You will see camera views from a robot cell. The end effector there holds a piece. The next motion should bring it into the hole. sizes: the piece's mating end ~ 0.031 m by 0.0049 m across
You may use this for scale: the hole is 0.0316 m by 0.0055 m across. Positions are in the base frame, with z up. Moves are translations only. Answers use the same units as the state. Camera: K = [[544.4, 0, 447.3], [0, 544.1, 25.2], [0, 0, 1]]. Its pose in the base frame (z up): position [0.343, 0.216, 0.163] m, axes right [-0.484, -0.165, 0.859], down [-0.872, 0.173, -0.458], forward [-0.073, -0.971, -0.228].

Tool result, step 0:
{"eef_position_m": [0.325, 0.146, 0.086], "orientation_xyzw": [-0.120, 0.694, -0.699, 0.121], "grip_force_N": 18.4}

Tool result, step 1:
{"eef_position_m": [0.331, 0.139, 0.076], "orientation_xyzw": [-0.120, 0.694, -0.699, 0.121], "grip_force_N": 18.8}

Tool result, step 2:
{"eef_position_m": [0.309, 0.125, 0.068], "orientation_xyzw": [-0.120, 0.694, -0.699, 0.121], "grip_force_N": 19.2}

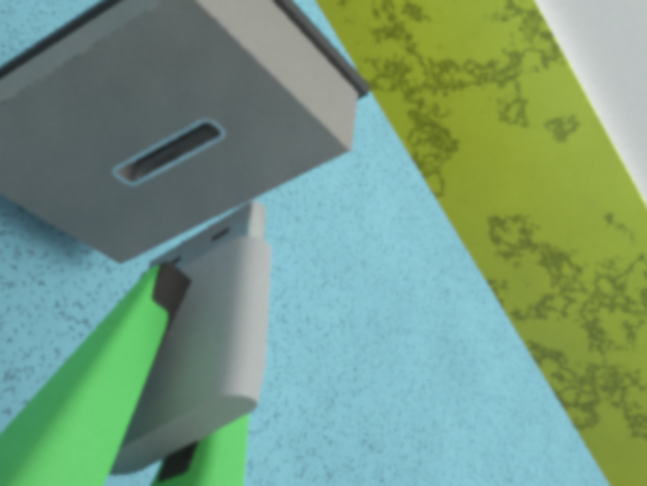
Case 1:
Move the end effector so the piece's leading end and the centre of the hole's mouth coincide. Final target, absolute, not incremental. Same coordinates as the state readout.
[0.329, 0.112, 0.059]
